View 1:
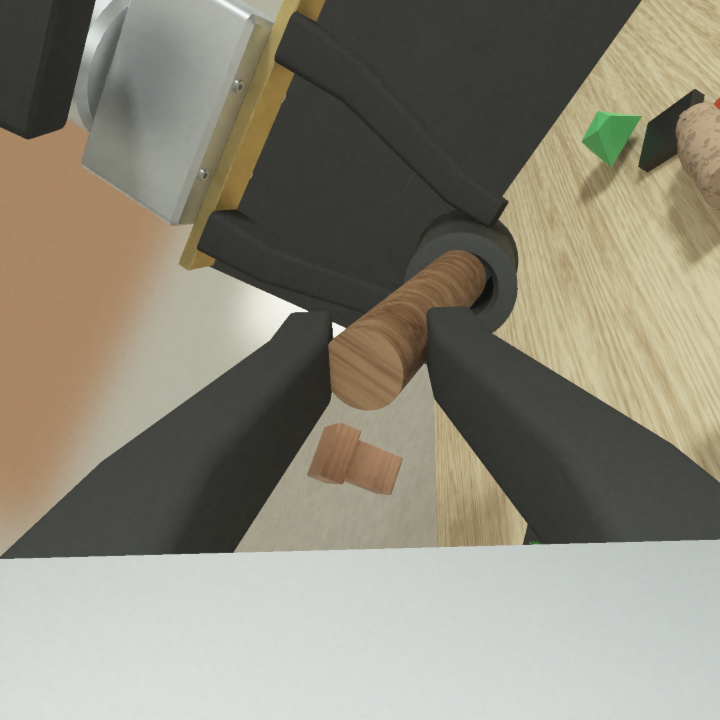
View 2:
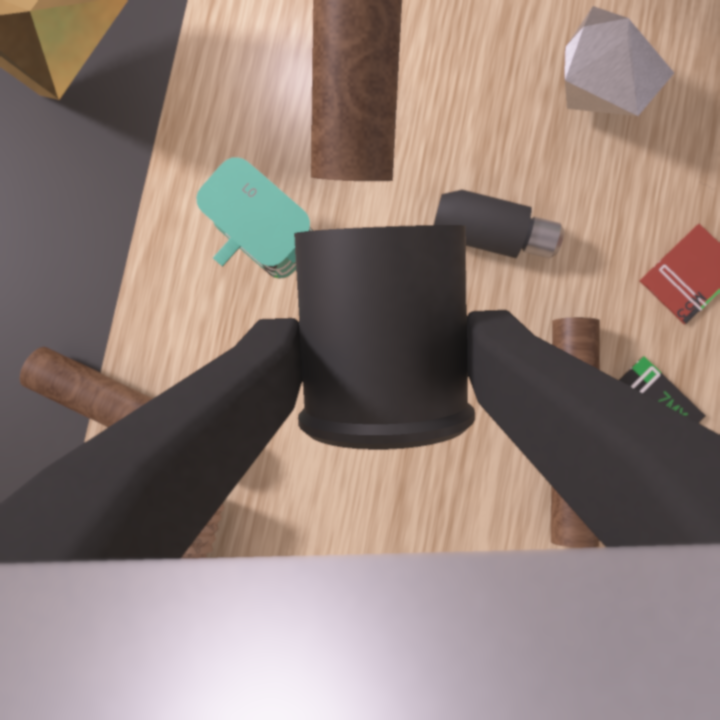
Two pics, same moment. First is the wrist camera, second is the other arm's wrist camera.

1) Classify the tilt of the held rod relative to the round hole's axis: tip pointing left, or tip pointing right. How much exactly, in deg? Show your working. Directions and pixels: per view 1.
Tip at (458, 277)
50 mm back along its center line: (409, 324)
If it were straight, that would be at (447, 327)
The difference has a component of 37.9 px left
At about 4.21 px/mm, that's 37.9 / 4.21 = 9.0 mm
Its back end leans asin(9.0 / 50) = 10° that way, so its tip points right
So: 10° right
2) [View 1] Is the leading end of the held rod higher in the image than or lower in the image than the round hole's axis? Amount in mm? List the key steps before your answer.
Tip at (458, 277), round hole at (459, 289)
Gap along the axis ≈ 10.5 mm
Pushed straight in, it lands at (459, 270)
Its miss has a component of 19.0 px up in the image
Scale that way ≈ 3.05 px/mm
Offset = 19.0 / 3.05 = 6.2 mm
So: 6.2 mm higher
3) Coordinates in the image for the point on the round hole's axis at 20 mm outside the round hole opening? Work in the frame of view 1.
(456, 306)
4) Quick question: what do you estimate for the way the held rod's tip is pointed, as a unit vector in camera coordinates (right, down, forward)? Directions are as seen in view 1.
[0.35, -0.34, 0.87]
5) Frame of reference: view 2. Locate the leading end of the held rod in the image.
(351, 178)
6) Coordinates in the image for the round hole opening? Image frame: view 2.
(379, 229)
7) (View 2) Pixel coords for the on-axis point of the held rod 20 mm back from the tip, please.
(355, 73)
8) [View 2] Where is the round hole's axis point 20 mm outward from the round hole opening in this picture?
(376, 132)
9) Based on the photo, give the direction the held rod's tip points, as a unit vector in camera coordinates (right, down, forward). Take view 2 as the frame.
[-0.04, 0.95, 0.32]
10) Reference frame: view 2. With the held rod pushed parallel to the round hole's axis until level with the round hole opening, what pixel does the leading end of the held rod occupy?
(354, 230)
